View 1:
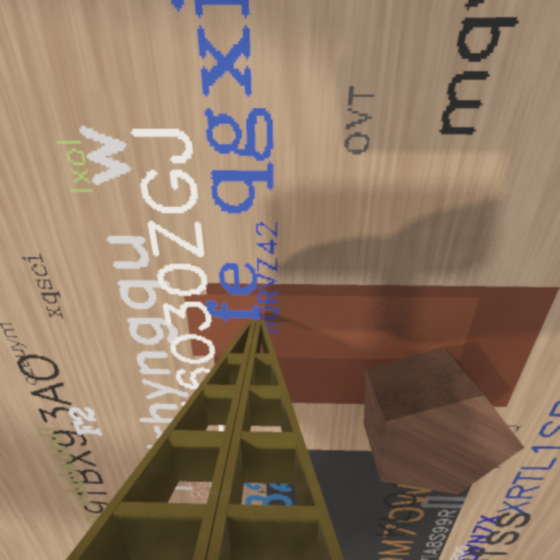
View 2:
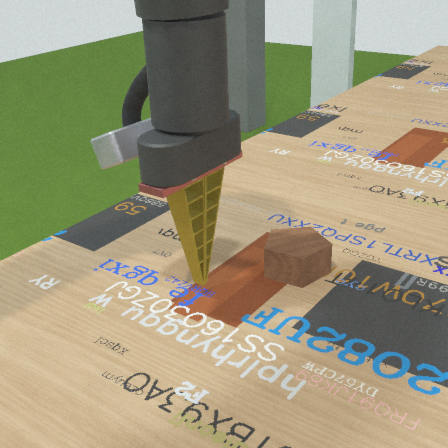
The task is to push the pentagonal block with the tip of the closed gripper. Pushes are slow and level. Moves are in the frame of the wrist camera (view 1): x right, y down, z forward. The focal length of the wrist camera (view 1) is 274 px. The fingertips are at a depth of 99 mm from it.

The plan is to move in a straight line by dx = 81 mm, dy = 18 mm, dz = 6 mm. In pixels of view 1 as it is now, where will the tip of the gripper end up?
(468, 373)

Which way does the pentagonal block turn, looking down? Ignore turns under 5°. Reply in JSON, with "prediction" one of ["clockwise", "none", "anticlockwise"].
{"prediction": "clockwise"}

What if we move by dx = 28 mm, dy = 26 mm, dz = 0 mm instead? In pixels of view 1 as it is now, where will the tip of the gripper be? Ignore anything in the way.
(335, 401)

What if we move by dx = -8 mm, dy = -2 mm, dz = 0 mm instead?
(233, 323)

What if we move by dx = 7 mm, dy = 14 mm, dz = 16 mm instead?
(277, 354)
